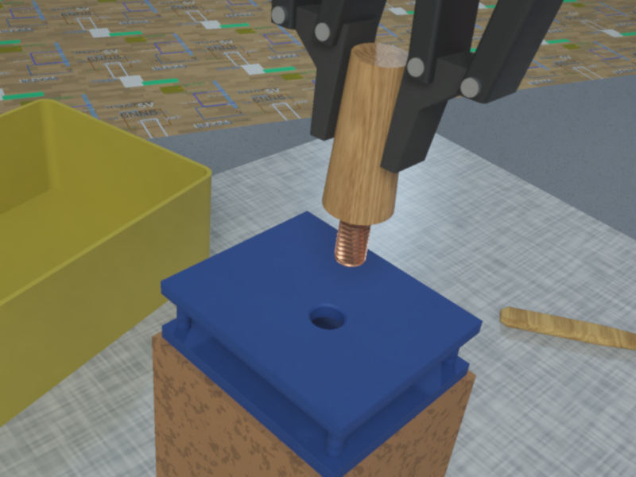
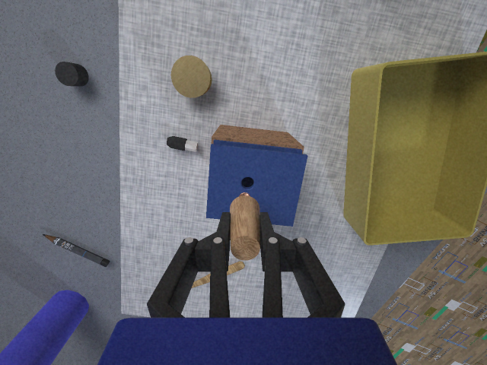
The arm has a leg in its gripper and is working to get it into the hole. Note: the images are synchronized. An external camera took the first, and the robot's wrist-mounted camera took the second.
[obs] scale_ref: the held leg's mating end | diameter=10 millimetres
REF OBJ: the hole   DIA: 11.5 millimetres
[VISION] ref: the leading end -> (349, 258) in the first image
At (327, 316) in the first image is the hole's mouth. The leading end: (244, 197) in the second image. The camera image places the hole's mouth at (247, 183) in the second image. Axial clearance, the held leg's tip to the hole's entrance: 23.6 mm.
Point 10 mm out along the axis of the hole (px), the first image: (331, 292)
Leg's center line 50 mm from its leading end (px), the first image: (372, 112)
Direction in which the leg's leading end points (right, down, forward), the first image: [-0.10, 0.81, 0.58]
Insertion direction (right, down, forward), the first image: [-0.10, 0.81, 0.58]
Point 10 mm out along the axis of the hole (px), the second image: (247, 187)
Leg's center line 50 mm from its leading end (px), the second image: (245, 231)
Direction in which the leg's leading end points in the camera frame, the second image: [0.00, -0.35, 0.94]
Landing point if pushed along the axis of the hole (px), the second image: (244, 187)
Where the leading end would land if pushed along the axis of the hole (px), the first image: (340, 315)

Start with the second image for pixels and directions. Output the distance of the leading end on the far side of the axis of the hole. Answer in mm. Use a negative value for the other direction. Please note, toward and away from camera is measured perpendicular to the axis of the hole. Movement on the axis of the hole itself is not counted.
3.4

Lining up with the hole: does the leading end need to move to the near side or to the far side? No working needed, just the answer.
Near side

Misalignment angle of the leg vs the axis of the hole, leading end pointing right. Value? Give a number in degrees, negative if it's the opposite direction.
0.0

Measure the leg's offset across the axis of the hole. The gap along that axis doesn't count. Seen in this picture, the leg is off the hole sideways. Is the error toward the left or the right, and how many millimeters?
Toward the left, 2.9 mm

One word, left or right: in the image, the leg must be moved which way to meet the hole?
right
